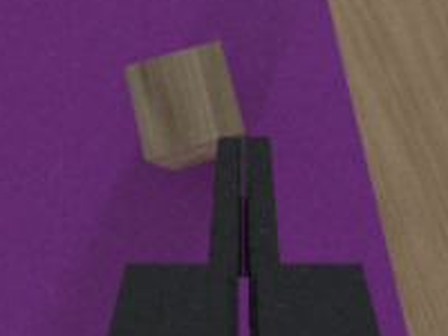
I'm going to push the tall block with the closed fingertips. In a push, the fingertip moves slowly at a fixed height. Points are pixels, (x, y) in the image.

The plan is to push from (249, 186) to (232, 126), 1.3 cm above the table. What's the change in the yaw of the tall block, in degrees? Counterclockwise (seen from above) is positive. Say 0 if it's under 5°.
31
